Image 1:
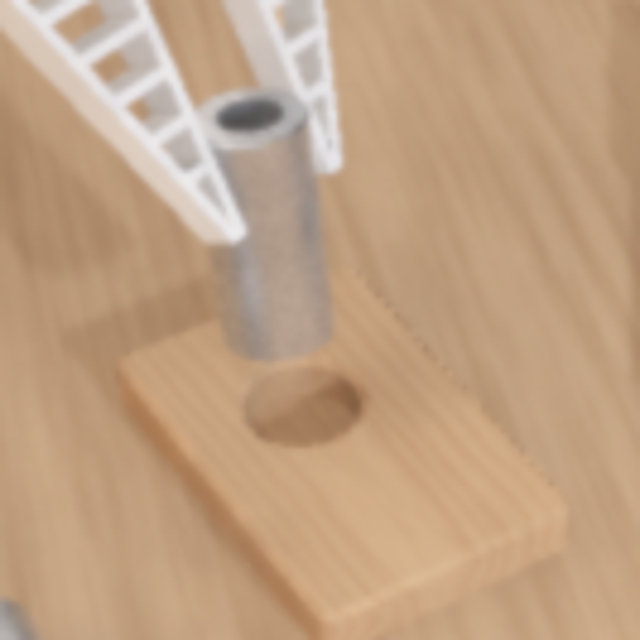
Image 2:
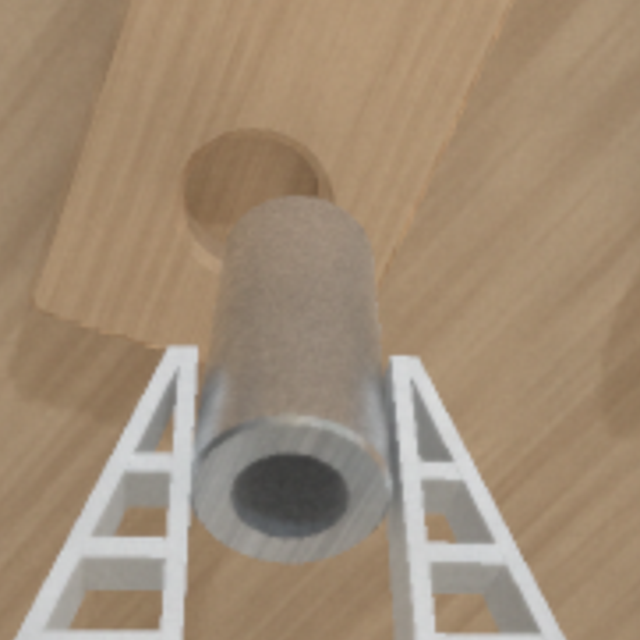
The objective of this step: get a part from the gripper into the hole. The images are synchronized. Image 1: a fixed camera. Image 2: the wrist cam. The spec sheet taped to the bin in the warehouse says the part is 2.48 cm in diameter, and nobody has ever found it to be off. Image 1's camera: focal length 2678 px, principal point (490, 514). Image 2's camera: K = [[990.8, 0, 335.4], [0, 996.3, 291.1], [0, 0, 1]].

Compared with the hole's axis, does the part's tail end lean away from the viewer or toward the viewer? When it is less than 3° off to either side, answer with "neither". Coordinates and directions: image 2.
away
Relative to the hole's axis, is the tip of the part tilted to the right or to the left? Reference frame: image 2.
right
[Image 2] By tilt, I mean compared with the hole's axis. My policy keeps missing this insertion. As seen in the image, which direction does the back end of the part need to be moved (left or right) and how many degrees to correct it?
Right, 6 degrees
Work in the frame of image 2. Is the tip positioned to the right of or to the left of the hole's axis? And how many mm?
right, 6.6 mm
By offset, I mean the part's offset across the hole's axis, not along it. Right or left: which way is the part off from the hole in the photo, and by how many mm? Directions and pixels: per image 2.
Right, 6.6 mm
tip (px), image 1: (278, 329)
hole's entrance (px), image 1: (301, 399)
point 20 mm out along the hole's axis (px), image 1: (299, 333)
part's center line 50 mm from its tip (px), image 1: (250, 125)
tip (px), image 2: (298, 262)
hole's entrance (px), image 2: (253, 207)
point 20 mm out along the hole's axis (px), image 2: (256, 248)
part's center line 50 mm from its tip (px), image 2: (290, 483)
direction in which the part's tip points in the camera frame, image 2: [-0.01, -0.56, 0.83]
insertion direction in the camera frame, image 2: [-0.10, -0.42, 0.90]
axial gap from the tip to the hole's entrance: 26.0 mm
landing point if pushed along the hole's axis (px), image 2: (289, 208)
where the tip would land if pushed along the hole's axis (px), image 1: (283, 416)
